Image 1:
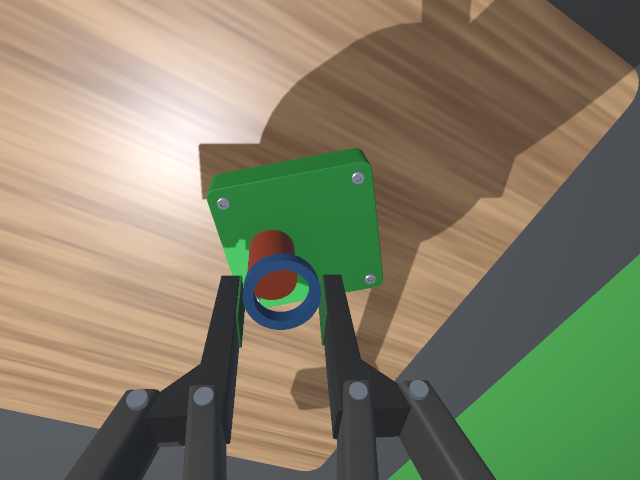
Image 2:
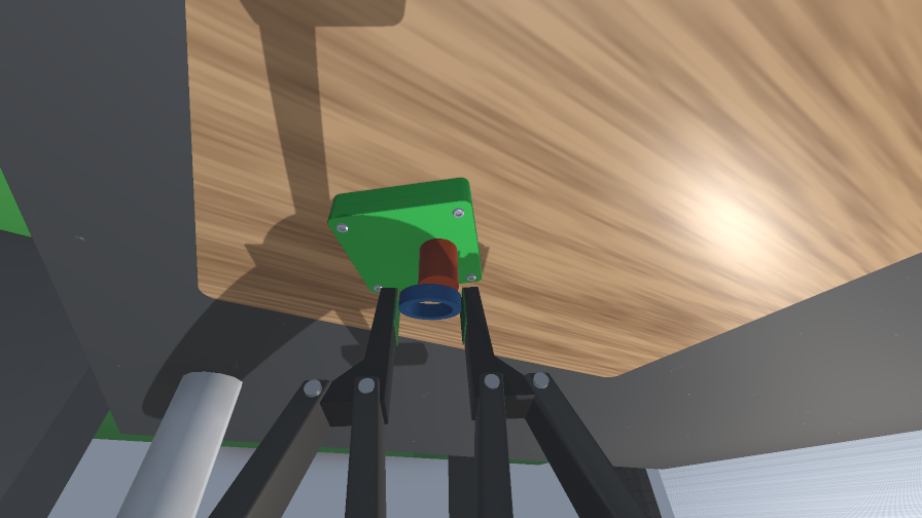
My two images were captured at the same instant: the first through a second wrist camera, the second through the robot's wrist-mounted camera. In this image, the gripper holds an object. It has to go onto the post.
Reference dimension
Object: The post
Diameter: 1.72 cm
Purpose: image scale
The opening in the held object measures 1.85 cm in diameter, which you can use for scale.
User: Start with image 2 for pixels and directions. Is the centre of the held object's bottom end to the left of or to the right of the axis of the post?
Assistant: left
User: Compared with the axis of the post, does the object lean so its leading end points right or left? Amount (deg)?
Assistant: 1 degree right
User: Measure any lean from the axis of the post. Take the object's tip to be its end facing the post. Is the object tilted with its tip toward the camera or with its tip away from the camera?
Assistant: It's tilted 10° with its tip toward the camera.
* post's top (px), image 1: [272, 280]
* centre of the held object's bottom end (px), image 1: [281, 287]
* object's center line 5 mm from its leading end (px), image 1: [282, 294]
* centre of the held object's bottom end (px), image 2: [430, 295]
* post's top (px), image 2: [438, 287]
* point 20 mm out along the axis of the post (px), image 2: [438, 331]
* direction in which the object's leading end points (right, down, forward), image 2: [-0.01, -0.88, 0.47]
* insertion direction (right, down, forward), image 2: [-0.04, -0.78, 0.62]
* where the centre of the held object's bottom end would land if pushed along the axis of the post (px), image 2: [430, 287]
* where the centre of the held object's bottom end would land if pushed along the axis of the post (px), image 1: [281, 280]
